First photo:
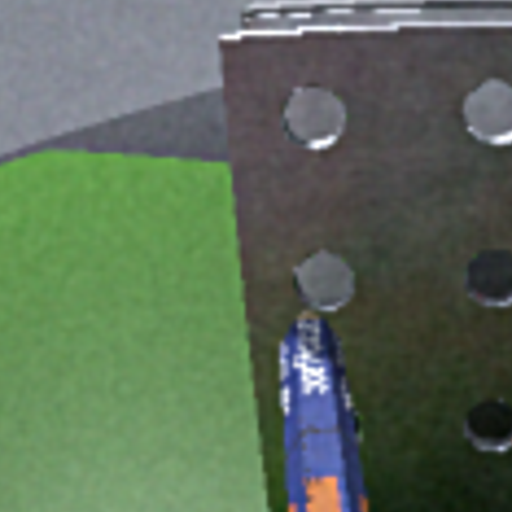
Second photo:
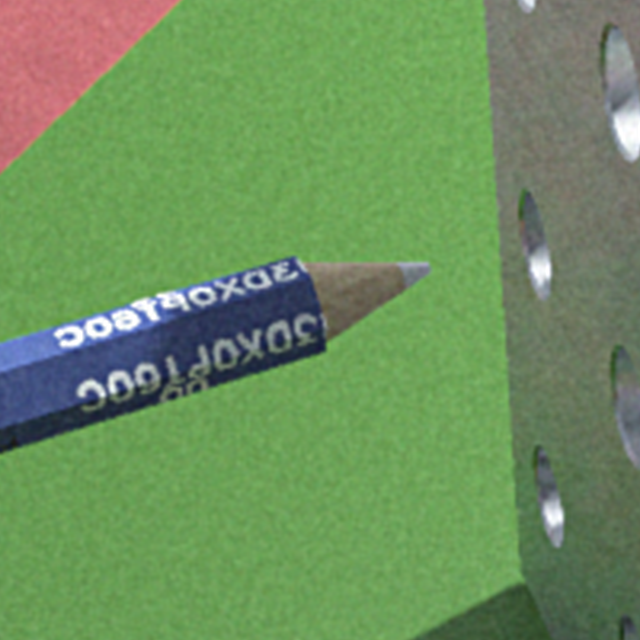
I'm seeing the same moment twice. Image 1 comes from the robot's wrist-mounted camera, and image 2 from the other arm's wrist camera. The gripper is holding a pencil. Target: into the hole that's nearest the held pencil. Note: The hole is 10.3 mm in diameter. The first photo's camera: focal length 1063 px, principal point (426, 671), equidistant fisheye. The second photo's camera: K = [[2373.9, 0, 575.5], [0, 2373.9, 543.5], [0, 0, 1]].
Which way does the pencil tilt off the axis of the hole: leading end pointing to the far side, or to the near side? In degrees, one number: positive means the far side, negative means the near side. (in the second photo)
5
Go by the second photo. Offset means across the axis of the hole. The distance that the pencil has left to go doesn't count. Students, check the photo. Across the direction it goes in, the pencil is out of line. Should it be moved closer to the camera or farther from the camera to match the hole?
Closer
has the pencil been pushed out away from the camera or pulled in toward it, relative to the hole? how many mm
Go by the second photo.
pushed out away from the camera, 2.6 mm
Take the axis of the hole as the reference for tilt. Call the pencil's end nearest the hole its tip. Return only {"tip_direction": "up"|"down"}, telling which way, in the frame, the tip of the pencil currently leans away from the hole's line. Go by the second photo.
{"tip_direction": "up"}
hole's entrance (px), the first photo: (324, 281)
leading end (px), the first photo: (307, 311)
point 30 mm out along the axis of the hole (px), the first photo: (307, 349)
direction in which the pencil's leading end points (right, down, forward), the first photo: [-0.14, -0.69, 0.71]
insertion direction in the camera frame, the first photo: [0.00, -0.66, 0.75]
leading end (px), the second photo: (429, 267)
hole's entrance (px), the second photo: (534, 244)
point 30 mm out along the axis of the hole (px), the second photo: (230, 300)
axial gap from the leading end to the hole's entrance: 10.2 mm
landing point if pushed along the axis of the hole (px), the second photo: (529, 249)
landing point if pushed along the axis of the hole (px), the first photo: (313, 290)
